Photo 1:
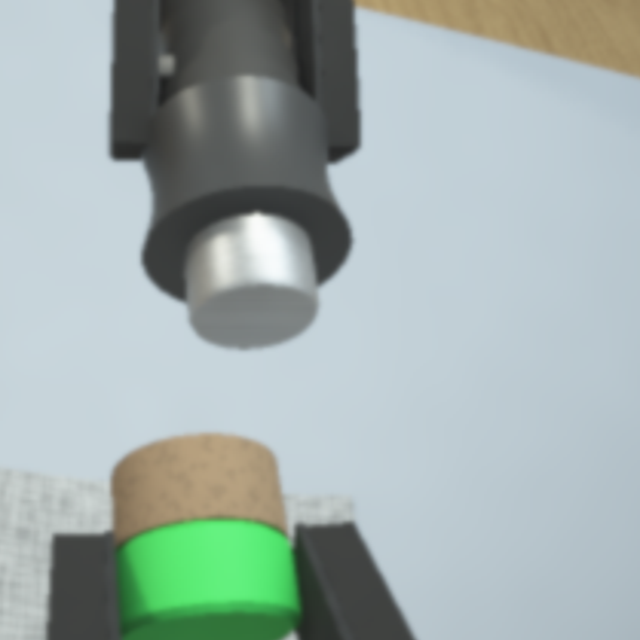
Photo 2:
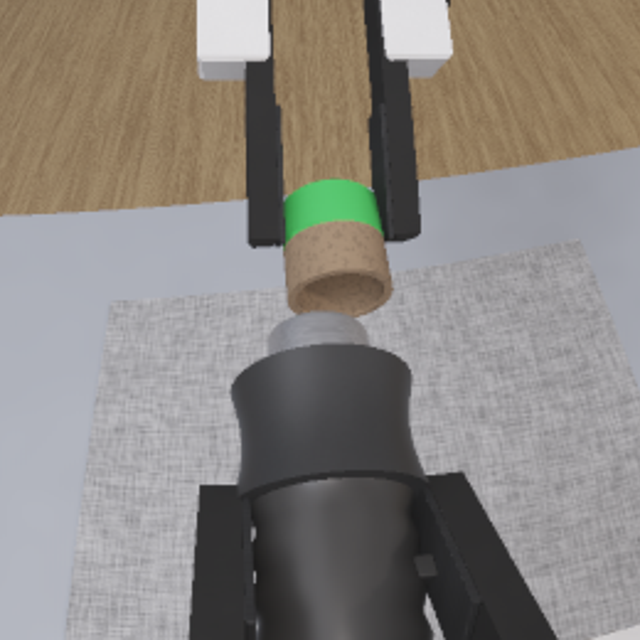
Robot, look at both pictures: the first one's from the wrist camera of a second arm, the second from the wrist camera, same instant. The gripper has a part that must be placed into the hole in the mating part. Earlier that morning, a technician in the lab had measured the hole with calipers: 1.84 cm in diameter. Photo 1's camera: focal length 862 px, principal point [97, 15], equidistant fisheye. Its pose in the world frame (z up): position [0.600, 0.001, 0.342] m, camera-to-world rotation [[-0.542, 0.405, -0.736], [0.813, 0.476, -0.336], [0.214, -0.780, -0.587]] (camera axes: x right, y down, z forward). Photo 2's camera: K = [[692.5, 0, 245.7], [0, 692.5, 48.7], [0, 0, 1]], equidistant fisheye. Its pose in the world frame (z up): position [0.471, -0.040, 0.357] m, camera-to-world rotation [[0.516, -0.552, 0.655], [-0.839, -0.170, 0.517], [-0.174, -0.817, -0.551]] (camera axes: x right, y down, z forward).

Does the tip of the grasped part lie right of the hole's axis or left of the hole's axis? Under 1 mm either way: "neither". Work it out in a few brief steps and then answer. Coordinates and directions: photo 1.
Tip at [254, 318], hole at [194, 474]
Gap along the axis ≈ 16.3 mm
Pushed straight in, it lands at [271, 418]
Its miss has a component of 83.3 px right
Scale that way ≈ 7.86 px/mm
Offset = 83.3 / 7.86 = 10.6 mm
=> right

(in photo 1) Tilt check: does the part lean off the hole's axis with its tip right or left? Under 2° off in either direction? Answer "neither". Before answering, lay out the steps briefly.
Tip at [254, 318]
50 mm back along its center line: [226, 74]
If it were straight, that would be at [214, 101]
The difference has a component of 14.8 px right
At about 5.64 px/mm, that's 14.8 / 5.64 = 2.6 mm
Its rear end leans asin(2.6 / 50) = 3° that way, so its tip points left
=> left

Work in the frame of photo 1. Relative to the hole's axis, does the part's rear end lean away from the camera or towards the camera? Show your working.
Tip at [254, 318]
50 mm back along its center line: [226, 74]
If it were straight, that would be at [214, 101]
The difference has a component of 26.7 px towards the camera
At about 4.53 px/mm, that's 26.7 / 4.53 = 5.9 mm
Its rear end leans asin(5.9 / 50) = 7° that way, so its tip points away from the camera
=> towards

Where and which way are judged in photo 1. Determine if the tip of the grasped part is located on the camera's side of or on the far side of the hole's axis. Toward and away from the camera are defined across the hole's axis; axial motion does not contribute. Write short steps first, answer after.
Photo 1: tip at [254, 318], hole at [194, 474]
Photo 2: tip at [317, 338], hole at [340, 297]
Let g be the gap along the axis, d the offset away from photo 1's camera, and s the offset to the right in photo 1
s ≈ 10.6 mm
In photo 1 it looks 20.4 mm out along the axis: 0.88 g - 0.47 d + 0.02 s = 20.4
In photo 2 it looks 6.9 mm out along the axis: 0.88 g + 0.44 d - 0.18 s = 6.9
Solving: g = 16.3 mm, d = -12.5 mm
=> camera's side
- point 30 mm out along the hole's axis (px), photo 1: [179, 309]
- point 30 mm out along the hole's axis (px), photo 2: [358, 431]
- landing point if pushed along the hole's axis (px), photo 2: [308, 262]
